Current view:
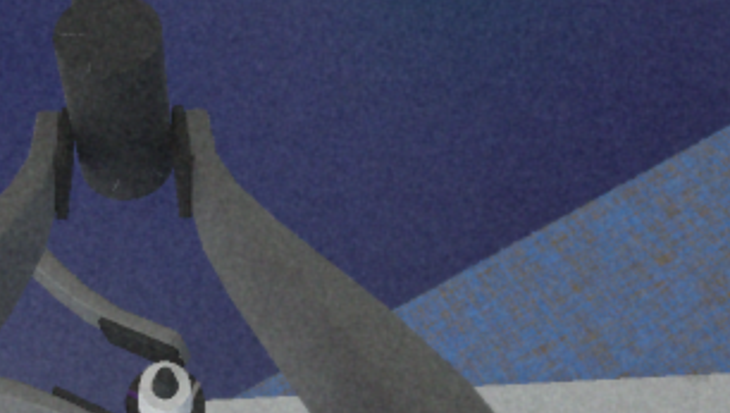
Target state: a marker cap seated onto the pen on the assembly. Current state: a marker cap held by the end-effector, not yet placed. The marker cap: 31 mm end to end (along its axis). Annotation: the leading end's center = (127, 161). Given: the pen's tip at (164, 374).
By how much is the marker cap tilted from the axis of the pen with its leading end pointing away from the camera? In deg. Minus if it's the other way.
0

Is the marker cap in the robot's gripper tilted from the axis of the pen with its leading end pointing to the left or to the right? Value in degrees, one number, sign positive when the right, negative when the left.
3

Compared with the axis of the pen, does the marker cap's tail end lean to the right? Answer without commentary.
no

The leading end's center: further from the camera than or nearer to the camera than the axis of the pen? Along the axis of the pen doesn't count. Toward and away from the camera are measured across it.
further

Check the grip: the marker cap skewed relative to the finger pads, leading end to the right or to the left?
right

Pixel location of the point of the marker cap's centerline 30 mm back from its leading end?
(108, 38)

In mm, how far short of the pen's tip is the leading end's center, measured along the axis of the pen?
65 mm

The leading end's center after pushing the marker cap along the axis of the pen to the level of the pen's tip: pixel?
(137, 340)
